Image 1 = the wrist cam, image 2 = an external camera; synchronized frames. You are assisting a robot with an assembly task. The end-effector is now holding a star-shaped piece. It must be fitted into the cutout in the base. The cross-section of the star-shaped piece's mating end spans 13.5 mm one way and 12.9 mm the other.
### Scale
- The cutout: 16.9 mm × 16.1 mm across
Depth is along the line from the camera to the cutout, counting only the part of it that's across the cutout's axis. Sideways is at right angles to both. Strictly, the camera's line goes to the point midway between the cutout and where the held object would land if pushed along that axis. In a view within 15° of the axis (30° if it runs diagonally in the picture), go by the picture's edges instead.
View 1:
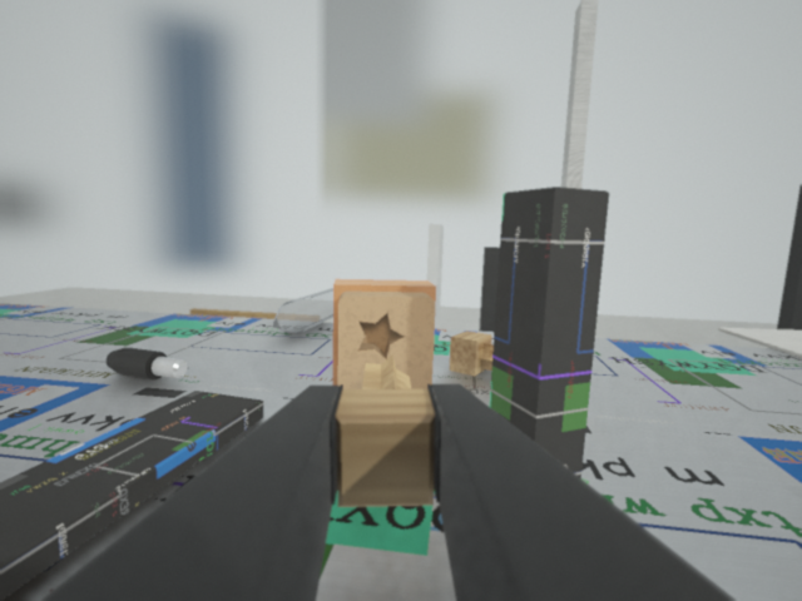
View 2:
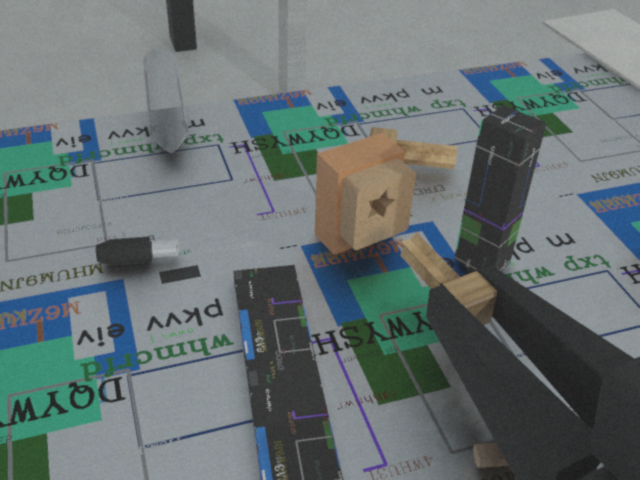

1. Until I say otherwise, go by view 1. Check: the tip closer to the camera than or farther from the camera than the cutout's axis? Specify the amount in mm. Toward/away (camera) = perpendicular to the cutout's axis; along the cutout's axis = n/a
6.1 mm farther
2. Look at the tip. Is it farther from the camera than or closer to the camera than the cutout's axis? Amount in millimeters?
6.1 mm farther
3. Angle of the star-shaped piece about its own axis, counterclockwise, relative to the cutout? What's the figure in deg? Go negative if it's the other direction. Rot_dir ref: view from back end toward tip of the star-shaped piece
+2
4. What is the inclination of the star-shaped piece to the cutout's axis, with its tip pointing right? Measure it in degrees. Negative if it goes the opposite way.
+4
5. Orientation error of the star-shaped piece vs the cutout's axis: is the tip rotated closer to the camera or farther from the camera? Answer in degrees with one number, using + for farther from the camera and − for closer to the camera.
+1
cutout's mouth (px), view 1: [379, 336]
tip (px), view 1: [385, 376]
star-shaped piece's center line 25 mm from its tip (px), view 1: [385, 409]
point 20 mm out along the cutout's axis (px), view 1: [382, 352]
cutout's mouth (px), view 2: [380, 205]
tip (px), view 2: [411, 244]
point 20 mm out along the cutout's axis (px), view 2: [405, 229]
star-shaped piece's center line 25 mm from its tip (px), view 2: [442, 277]
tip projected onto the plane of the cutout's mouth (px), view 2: [380, 215]
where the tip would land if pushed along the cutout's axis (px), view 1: [380, 353]
